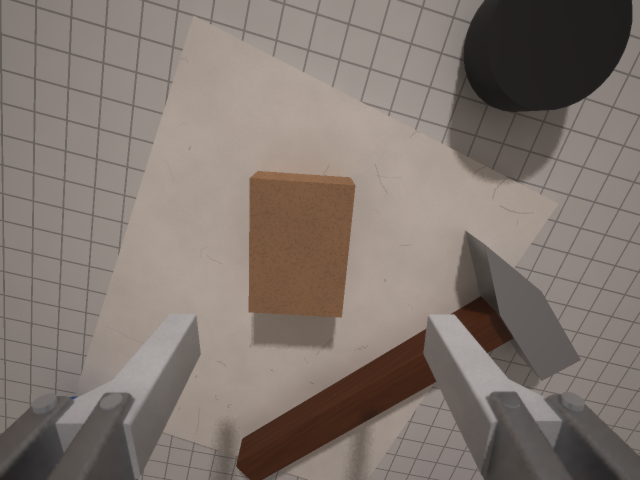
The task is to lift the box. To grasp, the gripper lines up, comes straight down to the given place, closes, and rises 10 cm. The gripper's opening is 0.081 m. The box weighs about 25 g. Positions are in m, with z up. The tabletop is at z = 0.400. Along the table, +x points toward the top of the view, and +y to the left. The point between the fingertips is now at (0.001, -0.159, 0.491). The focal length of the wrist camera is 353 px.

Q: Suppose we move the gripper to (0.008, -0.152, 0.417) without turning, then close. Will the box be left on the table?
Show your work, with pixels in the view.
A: Open fingertips: (225, 245) and (373, 246)
Their height above the table: 0.017 m
Way in: clear.
The fingers overlap it by 0.009 m from their tips.
Width at the pads: 0.052 m
Once gripped, the pads press on it head-on.
Weight: about 25 g
Center of mass: (299, 244), 0.000 m horizontally from the middle of where it's gripped
The pads can hold that.
Answer: No
